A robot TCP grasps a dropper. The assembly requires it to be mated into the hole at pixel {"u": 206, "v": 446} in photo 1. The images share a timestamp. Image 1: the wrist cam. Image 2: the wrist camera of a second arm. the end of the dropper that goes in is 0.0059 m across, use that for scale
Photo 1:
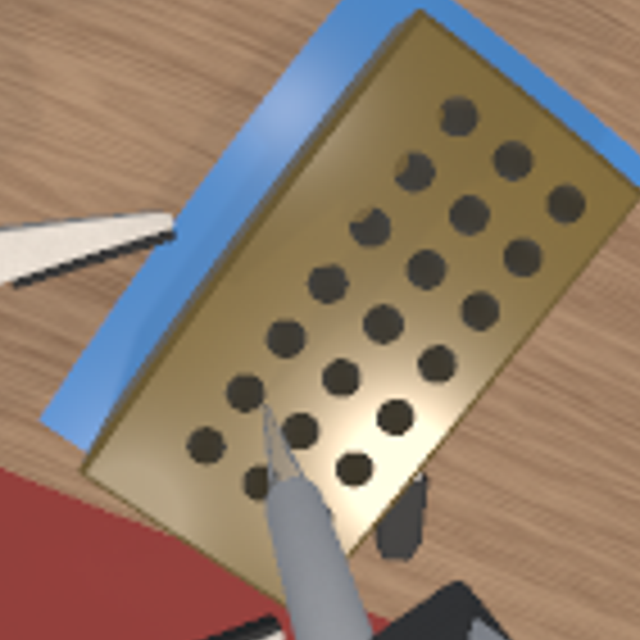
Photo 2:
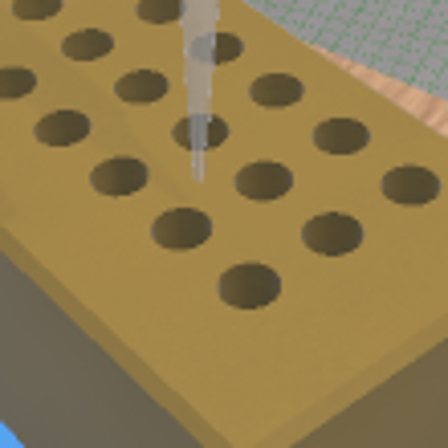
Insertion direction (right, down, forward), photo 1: [-0.07, -0.37, 0.93]
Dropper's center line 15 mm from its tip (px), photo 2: (199, 61)
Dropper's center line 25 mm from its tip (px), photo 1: (281, 462)
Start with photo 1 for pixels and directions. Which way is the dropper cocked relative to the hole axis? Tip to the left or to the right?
Left
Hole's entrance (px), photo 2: (249, 285)
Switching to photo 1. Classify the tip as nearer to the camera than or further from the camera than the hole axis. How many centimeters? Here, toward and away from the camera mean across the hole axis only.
0.97 cm nearer
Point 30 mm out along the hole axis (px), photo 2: (233, 56)
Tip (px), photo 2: (198, 178)
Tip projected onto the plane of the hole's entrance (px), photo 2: (201, 209)
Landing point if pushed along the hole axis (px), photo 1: (265, 400)
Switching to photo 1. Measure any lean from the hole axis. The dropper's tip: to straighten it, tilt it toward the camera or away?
Away, by 2°.
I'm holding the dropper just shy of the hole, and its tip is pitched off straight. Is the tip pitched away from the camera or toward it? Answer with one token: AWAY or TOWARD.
TOWARD
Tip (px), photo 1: (265, 407)
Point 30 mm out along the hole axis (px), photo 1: (192, 509)
